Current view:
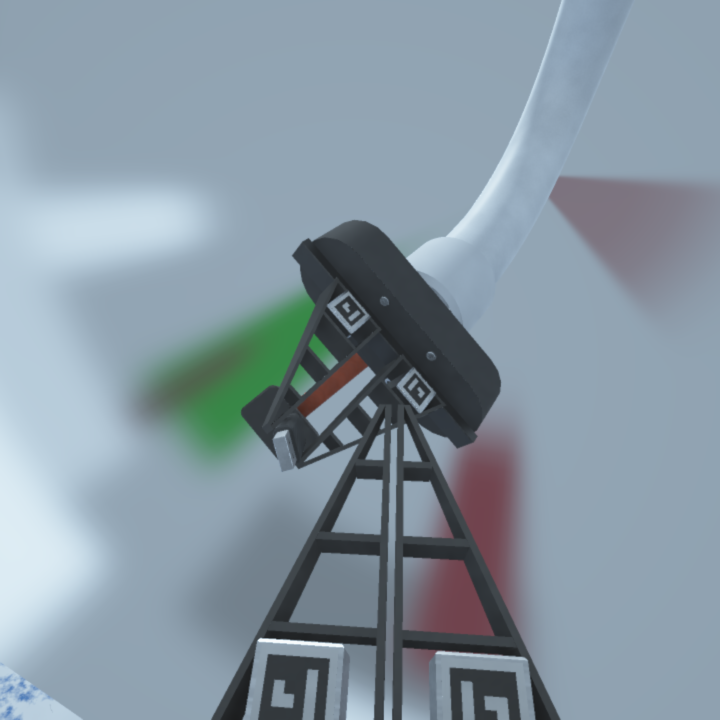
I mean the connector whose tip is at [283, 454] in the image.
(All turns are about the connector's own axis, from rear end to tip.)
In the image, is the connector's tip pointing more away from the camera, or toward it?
Toward
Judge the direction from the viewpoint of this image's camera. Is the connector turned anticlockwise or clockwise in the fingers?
Clockwise
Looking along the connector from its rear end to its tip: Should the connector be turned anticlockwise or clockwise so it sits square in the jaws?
Clockwise
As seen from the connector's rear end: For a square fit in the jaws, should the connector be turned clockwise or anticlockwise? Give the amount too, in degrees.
Clockwise, 26 deg
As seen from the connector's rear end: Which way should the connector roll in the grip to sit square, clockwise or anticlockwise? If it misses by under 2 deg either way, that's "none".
Clockwise
